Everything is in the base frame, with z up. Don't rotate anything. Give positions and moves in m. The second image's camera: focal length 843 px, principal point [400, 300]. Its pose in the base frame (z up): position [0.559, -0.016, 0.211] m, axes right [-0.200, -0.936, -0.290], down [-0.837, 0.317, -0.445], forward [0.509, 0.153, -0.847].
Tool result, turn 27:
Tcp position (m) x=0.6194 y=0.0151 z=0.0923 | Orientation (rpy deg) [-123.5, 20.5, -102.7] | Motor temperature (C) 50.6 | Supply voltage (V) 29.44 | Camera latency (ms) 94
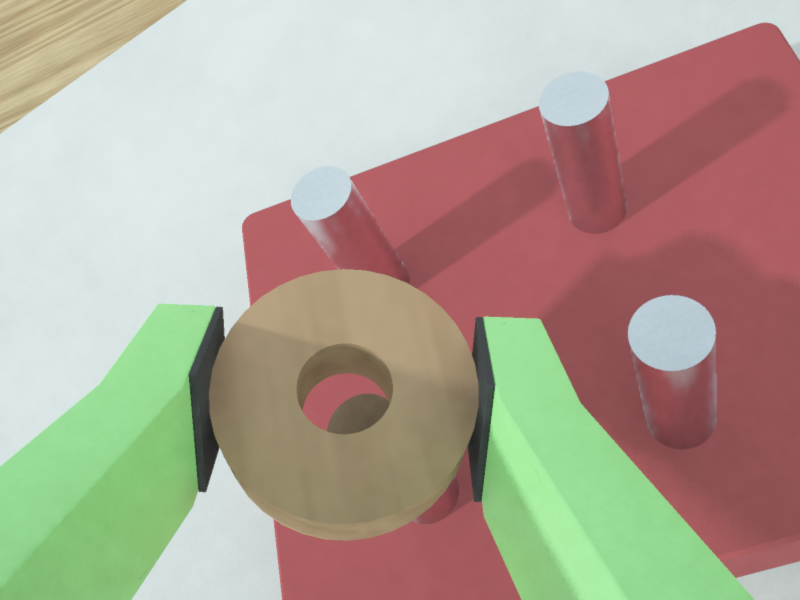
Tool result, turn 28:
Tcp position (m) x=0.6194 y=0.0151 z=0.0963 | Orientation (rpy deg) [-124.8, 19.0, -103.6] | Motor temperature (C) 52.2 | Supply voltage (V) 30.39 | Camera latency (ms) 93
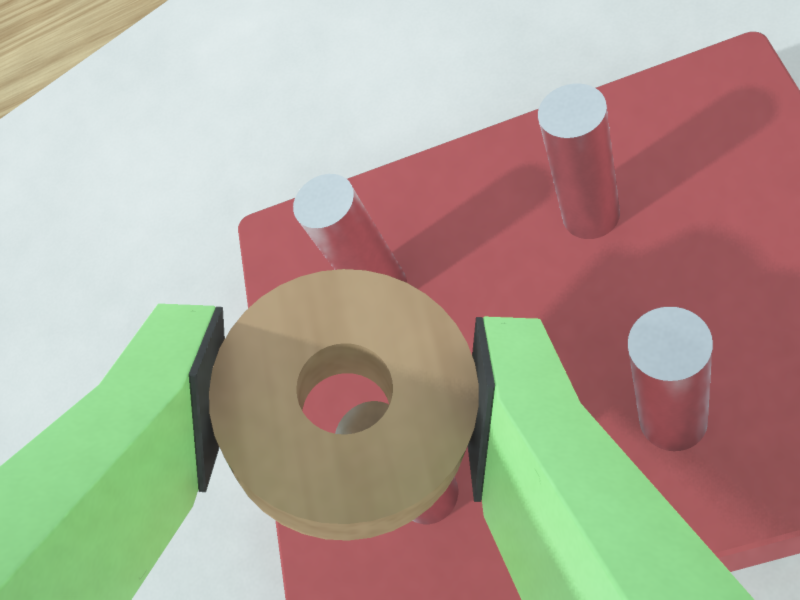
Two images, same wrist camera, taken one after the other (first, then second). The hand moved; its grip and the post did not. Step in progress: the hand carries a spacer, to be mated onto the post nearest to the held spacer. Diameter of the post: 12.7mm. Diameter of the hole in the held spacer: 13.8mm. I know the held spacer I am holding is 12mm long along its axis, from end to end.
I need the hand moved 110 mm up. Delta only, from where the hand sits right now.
x=0.0000 y=0.0000 z=0.1100
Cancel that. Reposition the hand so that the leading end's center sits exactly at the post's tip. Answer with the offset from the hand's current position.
x=-0.0002 y=-0.0001 z=-0.0110
